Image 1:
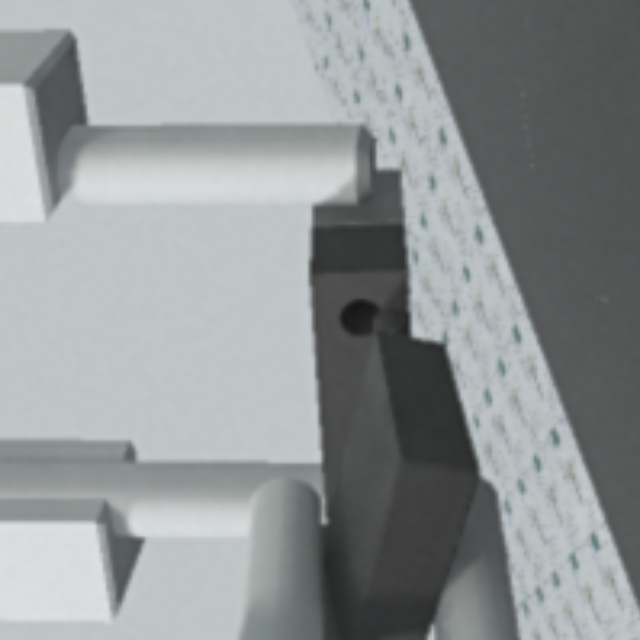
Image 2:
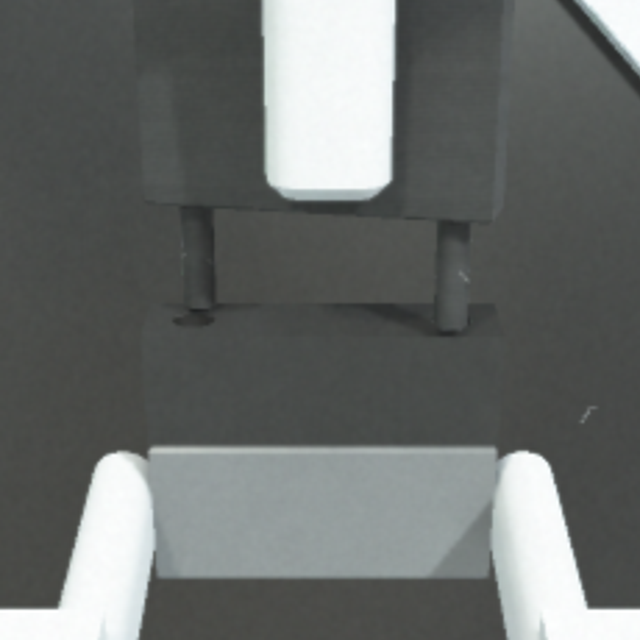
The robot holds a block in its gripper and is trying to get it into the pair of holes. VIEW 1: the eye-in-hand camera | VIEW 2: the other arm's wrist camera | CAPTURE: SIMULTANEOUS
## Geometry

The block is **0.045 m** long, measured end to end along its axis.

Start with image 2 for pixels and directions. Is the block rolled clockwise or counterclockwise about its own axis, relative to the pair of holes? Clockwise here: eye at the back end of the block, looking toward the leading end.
Clockwise

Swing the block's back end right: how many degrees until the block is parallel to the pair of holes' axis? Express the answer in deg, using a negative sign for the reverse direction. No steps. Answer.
0

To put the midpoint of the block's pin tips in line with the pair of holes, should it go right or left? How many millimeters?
0.0 mm

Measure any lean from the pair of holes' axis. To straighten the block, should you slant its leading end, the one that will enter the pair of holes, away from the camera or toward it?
away

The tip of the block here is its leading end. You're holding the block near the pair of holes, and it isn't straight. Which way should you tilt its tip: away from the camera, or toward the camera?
away

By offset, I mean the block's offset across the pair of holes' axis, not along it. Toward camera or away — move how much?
1.2 mm away from the camera.

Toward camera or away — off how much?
1.2 mm toward the camera.

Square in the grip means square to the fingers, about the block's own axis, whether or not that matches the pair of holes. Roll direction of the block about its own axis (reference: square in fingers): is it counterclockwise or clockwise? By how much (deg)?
15° clockwise
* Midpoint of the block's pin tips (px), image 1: [358, 435]
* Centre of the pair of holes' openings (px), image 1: [367, 433]
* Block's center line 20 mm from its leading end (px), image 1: [370, 515]
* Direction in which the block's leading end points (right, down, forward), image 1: [-0.10, -0.54, 0.84]
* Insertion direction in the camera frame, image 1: [-0.03, -0.55, 0.84]
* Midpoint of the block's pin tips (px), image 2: [322, 318]
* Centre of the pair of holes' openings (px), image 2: [322, 319]
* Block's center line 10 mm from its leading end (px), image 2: [322, 242]
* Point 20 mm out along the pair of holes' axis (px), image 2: [322, 169]
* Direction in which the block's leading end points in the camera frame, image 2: [0.00, 0.91, 0.42]
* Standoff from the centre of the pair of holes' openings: 0.6 mm
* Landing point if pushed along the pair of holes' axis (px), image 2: [322, 322]
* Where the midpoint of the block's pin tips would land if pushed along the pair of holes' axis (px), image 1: [358, 433]

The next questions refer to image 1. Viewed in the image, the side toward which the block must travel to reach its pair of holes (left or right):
Right

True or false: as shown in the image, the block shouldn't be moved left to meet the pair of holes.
True

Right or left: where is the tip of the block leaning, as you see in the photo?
left

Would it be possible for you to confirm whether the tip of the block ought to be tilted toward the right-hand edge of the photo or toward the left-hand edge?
It ought to be tilted toward the right-hand edge.
